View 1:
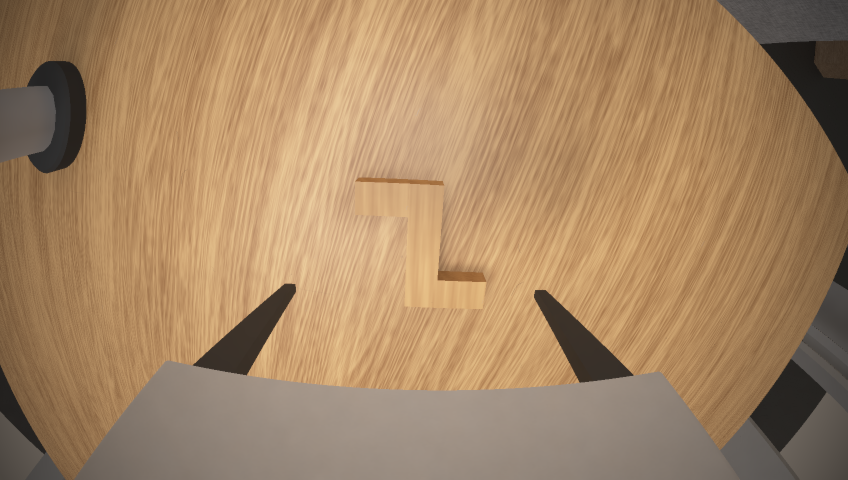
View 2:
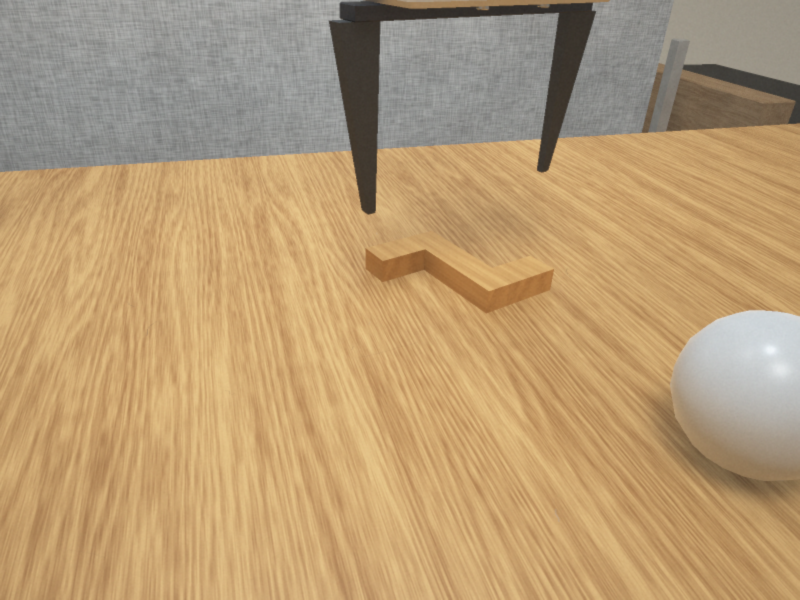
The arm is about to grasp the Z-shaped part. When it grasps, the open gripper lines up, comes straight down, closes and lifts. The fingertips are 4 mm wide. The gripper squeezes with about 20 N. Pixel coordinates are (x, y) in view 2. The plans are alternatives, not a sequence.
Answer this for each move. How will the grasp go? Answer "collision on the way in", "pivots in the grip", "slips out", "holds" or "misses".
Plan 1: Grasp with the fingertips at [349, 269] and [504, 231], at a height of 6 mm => holds
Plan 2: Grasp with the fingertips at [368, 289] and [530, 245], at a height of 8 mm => holds
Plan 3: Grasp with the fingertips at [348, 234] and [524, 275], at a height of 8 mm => collision on the way in
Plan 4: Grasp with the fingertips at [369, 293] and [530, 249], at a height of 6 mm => holds
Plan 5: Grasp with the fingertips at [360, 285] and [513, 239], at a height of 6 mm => holds
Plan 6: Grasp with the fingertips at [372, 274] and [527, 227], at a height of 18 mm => misses
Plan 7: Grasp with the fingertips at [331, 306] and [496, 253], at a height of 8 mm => holds
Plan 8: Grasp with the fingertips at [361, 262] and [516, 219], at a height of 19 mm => misses
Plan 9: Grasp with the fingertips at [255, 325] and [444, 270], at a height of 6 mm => collision on the way in
